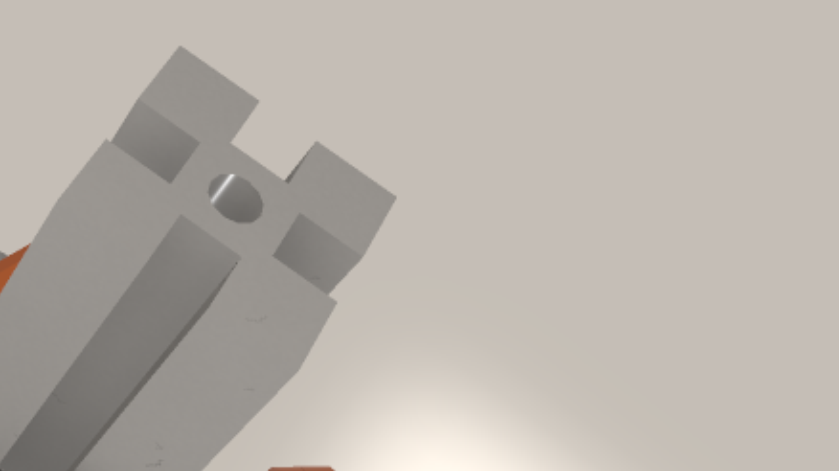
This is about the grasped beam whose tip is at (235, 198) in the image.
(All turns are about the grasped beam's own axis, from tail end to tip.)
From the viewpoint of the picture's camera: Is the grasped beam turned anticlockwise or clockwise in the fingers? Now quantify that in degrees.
24° clockwise
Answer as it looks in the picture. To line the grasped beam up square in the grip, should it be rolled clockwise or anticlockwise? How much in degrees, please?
24° anticlockwise
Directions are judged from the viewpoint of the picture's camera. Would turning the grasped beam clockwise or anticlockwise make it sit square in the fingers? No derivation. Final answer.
anticlockwise
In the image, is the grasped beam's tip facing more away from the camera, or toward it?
toward
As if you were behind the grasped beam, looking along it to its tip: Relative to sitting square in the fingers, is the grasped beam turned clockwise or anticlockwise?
anticlockwise
